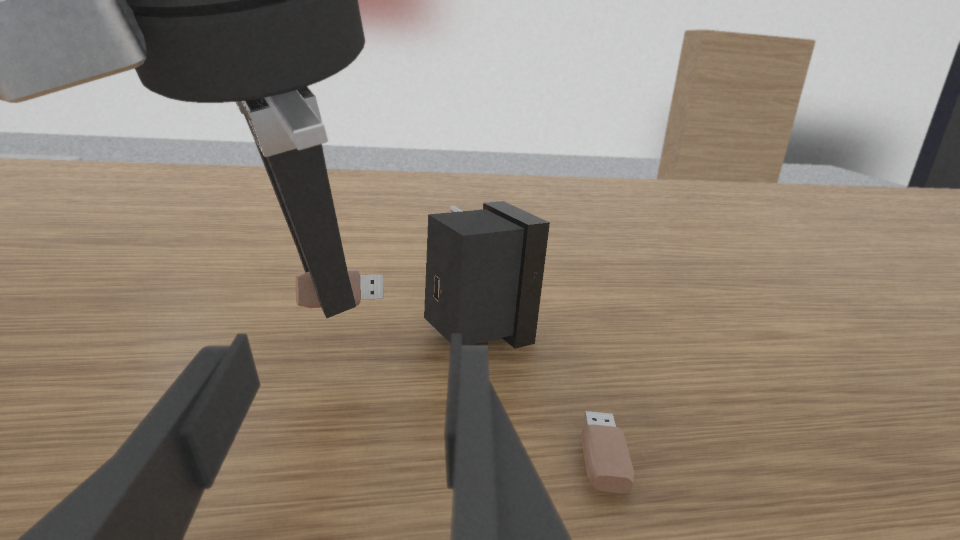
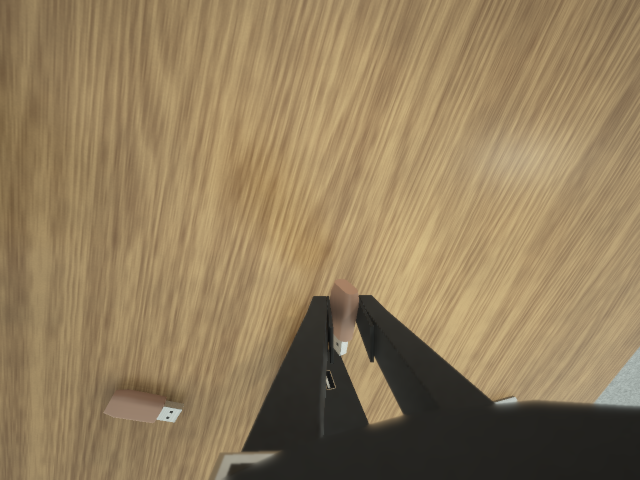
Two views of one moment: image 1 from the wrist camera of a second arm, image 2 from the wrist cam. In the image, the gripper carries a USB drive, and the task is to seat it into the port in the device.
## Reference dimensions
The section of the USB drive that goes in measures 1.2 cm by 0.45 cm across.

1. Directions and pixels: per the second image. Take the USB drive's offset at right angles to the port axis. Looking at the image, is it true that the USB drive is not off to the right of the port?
No

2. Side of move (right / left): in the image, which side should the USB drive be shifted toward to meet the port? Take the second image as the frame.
Left

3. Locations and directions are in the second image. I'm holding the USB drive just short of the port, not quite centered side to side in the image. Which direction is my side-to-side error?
Rightward.

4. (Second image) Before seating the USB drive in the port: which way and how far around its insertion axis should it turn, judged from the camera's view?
clockwise 17.2°

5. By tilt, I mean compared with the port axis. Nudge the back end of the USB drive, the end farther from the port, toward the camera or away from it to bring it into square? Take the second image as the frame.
Away from it

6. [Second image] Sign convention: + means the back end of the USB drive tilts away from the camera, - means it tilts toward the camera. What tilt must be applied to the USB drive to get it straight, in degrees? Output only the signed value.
+2.5

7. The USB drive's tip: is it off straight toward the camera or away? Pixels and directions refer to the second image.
Away, by 2.5°.

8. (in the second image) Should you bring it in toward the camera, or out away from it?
Out away from it

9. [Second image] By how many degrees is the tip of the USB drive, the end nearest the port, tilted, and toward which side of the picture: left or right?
6.1° to the left

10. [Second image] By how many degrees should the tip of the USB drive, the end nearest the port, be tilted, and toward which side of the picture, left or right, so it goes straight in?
6.1° to the right

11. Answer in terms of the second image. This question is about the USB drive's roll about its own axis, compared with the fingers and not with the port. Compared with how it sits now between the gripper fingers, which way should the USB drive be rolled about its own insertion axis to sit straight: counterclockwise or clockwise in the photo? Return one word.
clockwise
